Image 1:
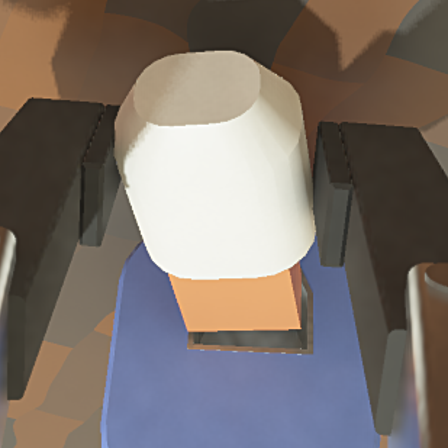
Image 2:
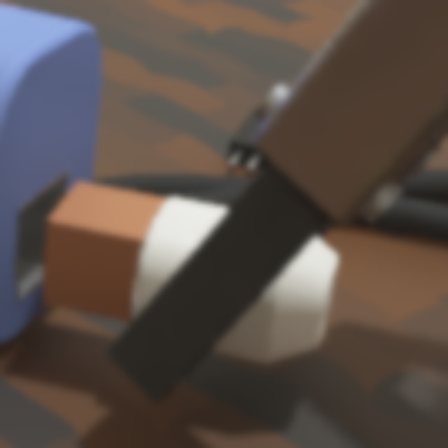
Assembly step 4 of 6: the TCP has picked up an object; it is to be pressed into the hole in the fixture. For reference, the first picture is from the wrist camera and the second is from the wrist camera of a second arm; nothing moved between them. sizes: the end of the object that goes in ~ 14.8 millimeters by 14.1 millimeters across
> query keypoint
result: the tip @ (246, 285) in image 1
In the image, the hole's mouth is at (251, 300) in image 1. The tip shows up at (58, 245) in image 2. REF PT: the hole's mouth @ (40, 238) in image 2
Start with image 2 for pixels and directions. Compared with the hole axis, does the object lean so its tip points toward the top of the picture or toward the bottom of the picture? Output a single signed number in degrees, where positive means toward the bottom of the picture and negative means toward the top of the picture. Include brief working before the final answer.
Tip at (58, 245)
30 mm back along its center line: (265, 288)
If it were straight, that would be at (257, 301)
The difference has a component of 14.7 px toward the top of the picture
At about 7.32 px/mm, that's 14.7 / 7.32 = 2.0 mm
Its back end leans asin(2.0 / 30) = 4° that way, so its tip points toward the bottom of the picture
Final answer: 4
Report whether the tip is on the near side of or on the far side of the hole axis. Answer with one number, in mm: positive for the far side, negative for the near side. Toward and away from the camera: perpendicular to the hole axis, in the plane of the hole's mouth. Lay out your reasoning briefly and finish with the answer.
Image 2: tip at (58, 245), hole at (40, 238)
Image 1: tip at (246, 285), hole at (251, 300)
Let g be the gap along the axis, d the offset away from image 2's camera, and s the offset downward in image 2
s ≈ 0.3 mm
In image 2 it looks 2.7 mm out along the axis: 0.93 g + 0.36 d = 2.7
In image 1 it looks -0.7 mm across the axis (right is positive): -0.87 d + 0.49 s = -0.7
Solving: g = 2.5 mm, d = 1.0 mm
Final answer: 1.0
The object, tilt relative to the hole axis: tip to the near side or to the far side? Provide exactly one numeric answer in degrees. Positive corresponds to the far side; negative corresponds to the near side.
-7
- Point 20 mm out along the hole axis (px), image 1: (252, 211)
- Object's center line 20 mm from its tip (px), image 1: (223, 194)
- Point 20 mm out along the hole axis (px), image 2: (170, 274)
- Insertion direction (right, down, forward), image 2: [-0.90, -0.25, 0.36]
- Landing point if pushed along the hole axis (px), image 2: (42, 240)
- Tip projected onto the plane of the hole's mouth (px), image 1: (246, 296)
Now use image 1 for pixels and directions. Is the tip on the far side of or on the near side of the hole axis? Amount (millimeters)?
Far side, 0.7 mm
